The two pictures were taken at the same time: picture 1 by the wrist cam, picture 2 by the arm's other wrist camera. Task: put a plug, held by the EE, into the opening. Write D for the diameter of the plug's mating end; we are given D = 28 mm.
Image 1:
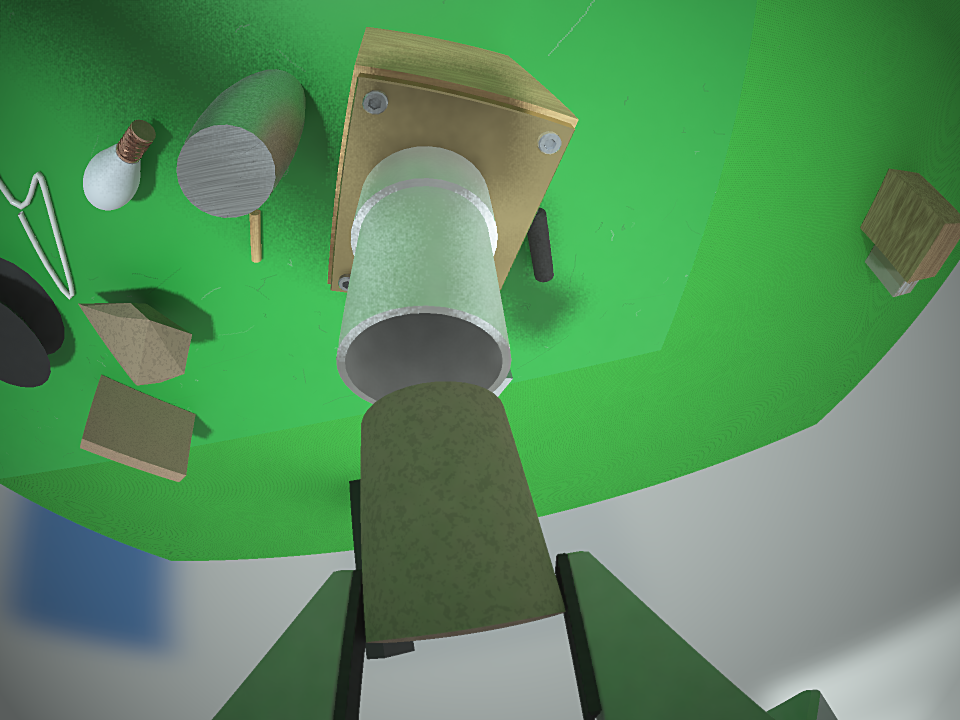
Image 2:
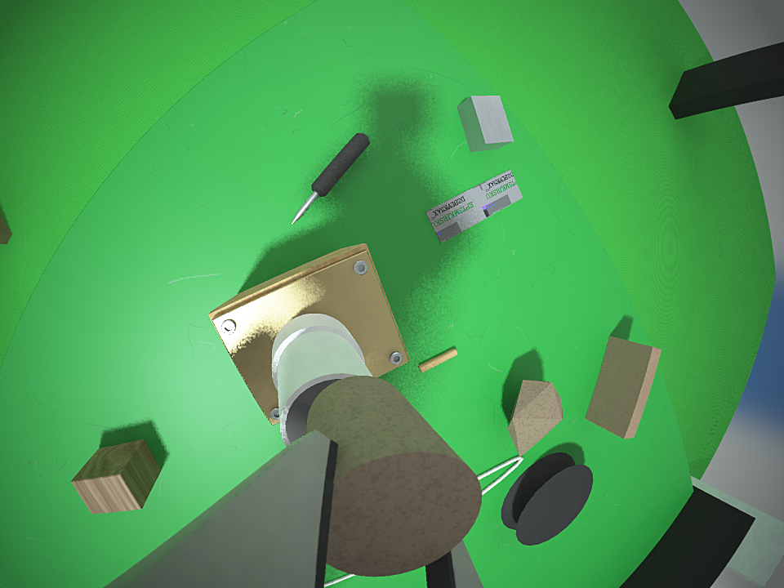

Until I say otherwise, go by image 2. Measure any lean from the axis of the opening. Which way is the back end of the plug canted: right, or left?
It's canted left.
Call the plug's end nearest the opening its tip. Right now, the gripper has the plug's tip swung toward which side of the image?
Right
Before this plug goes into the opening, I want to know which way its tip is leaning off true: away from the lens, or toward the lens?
Away from the lens
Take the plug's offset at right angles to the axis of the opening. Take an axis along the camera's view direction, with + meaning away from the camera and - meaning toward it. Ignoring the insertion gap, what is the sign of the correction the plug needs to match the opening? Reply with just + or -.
+
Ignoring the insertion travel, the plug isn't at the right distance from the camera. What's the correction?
Move it farther from the camera.
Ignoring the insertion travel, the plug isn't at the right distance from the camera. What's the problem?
It's too close to the camera.
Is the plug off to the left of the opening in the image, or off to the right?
It's off to the right.
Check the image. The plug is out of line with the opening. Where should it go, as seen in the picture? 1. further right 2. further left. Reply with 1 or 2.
2
